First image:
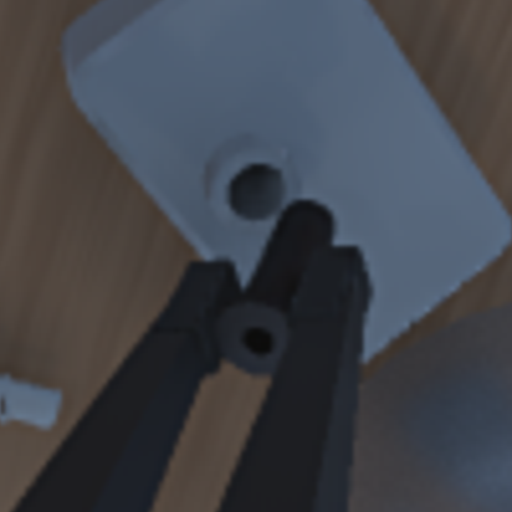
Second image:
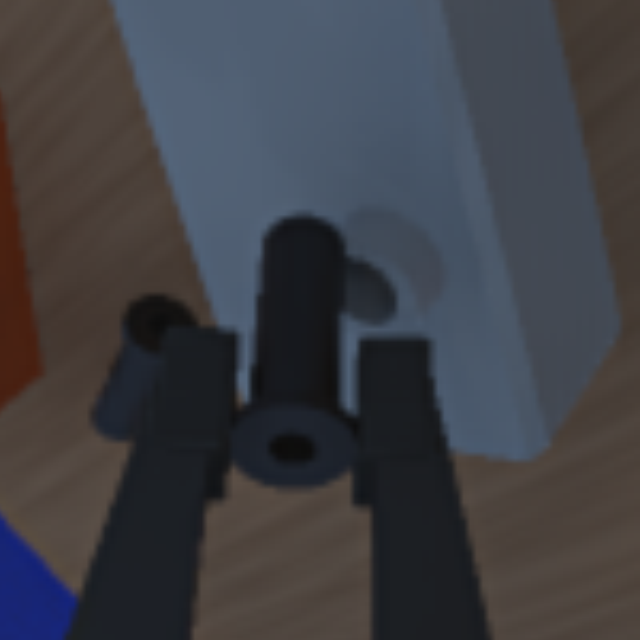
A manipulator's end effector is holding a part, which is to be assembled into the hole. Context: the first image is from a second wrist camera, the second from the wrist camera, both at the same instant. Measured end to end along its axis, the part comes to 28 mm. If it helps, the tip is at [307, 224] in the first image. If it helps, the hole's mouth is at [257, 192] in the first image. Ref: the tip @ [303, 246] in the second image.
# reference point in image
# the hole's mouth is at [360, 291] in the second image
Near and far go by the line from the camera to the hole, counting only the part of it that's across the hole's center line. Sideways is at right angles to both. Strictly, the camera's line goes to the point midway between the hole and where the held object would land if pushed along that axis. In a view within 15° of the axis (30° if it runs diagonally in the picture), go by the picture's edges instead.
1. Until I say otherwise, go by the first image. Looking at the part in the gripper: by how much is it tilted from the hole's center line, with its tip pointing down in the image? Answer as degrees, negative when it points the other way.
-5

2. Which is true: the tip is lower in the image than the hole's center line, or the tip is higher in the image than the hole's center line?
lower

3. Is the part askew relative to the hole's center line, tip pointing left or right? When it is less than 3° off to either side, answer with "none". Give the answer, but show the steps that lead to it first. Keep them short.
Tip at [307, 224]
20 mm back along its center line: [274, 303]
If it were straight, that would be at [350, 283]
The difference has a component of 73.8 px left
At about 7.5 px/mm, that's 73.8 / 7.5 = 9.8 mm
Its back end leans asin(9.8 / 20) = 29° that way, so its tip points right
Final answer: right

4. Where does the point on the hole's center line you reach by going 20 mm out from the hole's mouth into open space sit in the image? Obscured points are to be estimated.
[293, 248]

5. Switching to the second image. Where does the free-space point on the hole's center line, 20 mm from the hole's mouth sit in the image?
[254, 404]

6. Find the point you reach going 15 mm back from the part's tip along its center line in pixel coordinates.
[298, 346]

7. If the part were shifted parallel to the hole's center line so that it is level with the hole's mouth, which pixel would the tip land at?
[319, 230]

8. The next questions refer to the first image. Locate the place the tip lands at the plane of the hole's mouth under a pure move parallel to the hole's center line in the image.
[302, 216]

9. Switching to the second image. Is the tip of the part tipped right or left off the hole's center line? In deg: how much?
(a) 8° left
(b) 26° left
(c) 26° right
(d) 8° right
b

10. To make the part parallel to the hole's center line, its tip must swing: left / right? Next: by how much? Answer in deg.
26° right
